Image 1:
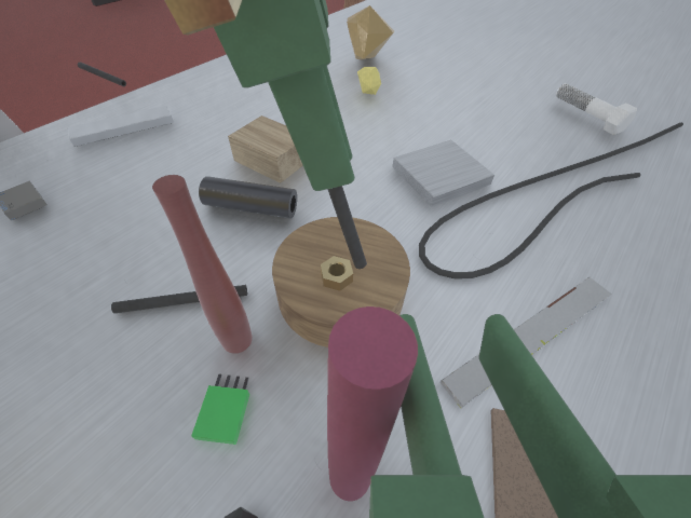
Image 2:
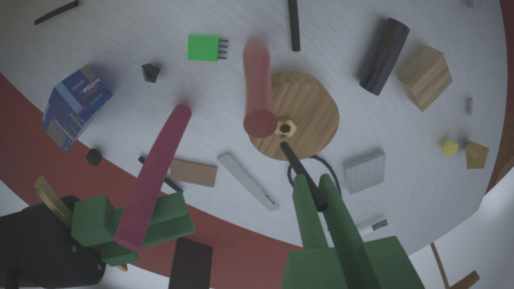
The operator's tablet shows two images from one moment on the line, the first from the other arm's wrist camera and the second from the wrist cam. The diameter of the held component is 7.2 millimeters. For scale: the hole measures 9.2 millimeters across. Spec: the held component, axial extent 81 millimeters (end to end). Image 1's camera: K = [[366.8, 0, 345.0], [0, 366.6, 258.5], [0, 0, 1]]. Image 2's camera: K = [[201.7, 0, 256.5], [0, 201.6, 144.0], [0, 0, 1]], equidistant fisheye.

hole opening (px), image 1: [336, 269]
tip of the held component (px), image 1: [360, 264]
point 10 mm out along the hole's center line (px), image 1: [336, 257]
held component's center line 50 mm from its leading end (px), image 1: [336, 191]
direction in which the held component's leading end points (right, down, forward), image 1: [0.26, 0.70, 0.67]
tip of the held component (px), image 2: [283, 145]
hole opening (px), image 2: [285, 129]
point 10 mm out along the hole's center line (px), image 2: [286, 136]
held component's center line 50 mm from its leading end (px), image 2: [303, 176]
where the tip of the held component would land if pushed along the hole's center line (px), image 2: [283, 142]
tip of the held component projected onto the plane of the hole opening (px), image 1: [360, 268]
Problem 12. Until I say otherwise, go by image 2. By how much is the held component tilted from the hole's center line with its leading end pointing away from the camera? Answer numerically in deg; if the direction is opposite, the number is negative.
13.8
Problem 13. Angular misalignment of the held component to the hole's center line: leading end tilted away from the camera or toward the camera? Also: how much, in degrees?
away, 13.8 degrees
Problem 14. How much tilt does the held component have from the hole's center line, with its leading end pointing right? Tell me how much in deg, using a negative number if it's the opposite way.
-10.7
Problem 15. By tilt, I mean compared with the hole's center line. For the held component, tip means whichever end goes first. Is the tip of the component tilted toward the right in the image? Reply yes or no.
no
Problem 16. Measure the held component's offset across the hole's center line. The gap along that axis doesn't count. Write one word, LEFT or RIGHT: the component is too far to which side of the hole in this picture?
LEFT
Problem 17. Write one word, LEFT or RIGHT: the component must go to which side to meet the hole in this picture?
RIGHT
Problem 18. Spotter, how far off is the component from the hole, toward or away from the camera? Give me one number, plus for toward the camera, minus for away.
-13 mm
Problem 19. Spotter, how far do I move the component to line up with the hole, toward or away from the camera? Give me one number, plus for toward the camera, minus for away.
+13 mm
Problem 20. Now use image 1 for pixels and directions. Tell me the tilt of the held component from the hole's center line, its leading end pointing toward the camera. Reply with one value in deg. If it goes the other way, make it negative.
5.9
